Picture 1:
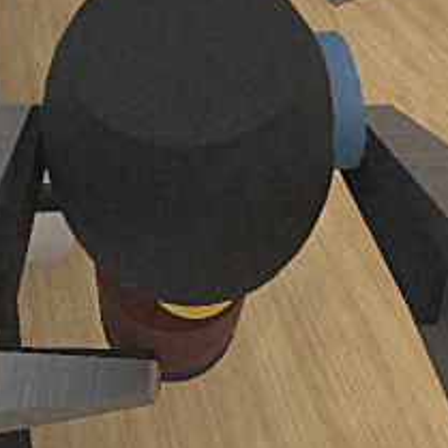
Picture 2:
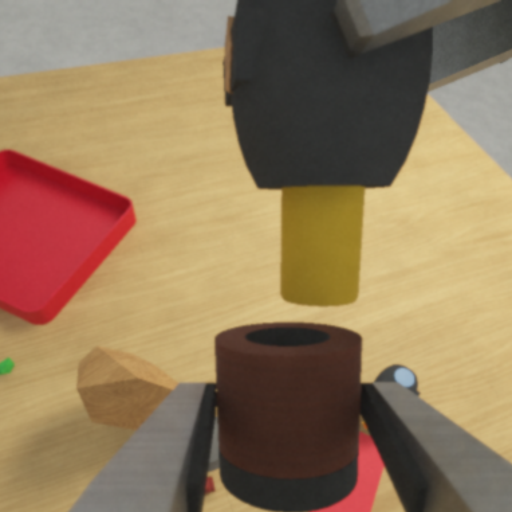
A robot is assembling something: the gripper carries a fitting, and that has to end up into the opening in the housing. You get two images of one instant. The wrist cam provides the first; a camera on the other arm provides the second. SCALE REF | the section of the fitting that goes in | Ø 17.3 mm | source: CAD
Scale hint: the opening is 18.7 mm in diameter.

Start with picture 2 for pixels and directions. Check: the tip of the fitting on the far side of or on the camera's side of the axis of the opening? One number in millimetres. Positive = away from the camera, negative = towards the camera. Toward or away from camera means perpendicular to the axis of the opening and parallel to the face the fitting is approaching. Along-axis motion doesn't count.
4.6

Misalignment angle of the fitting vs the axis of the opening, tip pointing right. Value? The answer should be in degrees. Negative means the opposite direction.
-1

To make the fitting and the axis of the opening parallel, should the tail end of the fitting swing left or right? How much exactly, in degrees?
1° left

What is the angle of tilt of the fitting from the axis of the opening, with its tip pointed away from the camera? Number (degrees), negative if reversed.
4

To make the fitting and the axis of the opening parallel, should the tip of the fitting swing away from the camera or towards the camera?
Towards

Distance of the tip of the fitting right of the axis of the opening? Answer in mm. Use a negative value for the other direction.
6.9

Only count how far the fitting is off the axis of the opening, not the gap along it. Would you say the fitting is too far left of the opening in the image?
No
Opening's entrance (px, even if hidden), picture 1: [173, 247]
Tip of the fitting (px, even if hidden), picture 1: [194, 270]
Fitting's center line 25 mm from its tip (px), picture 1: [191, 205]
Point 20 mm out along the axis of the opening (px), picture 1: [178, 198]
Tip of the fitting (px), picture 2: [318, 298]
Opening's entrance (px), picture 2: [287, 335]
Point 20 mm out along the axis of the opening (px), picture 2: [286, 242]
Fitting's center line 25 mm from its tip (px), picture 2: [322, 180]
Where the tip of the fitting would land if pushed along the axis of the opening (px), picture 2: [318, 331]
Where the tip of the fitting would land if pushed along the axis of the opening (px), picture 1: [191, 286]

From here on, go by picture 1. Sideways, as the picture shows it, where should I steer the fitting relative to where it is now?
Further left

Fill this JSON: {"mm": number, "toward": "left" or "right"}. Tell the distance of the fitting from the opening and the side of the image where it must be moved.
{"mm": 4.3, "toward": "left"}

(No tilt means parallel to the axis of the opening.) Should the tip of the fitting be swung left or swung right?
It should be swung left.

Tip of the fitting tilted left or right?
Right

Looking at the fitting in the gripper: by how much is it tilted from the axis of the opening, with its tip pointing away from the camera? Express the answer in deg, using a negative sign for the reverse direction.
1
